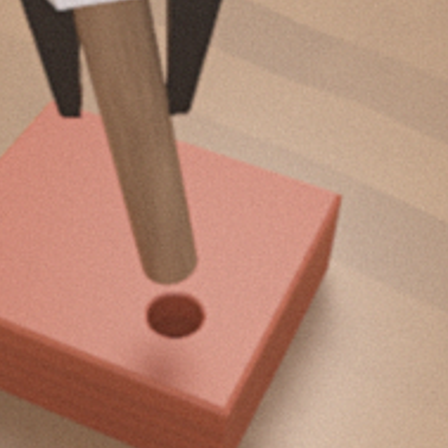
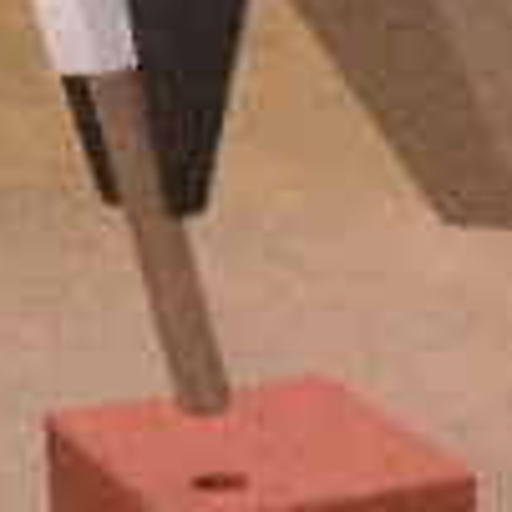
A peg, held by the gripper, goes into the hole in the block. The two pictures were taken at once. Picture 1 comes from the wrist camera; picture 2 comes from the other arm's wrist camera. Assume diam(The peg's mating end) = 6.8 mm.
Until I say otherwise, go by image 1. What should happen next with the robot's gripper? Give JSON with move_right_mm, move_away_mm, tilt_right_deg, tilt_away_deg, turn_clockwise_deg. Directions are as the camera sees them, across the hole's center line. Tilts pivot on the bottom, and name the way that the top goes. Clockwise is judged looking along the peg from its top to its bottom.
{"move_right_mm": 0.7, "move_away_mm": 0.5, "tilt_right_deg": 8, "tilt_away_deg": 8, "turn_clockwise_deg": 0}
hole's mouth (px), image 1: [175, 314]
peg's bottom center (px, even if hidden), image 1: [170, 264]
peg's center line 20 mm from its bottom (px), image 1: [145, 158]
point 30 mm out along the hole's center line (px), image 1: [179, 136]
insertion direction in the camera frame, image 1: [-0.01, 0.63, 0.78]
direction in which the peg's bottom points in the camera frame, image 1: [0.13, 0.51, 0.85]
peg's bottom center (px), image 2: [208, 409]
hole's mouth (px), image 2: [218, 481]
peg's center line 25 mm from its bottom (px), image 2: [158, 229]
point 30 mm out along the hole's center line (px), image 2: [208, 264]
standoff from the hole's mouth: 10 mm
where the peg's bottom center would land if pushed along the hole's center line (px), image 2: [211, 481]
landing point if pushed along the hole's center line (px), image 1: [169, 317]
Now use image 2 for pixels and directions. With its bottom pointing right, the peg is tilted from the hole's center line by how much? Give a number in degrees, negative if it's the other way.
11
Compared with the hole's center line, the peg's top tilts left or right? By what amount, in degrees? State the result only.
11° left
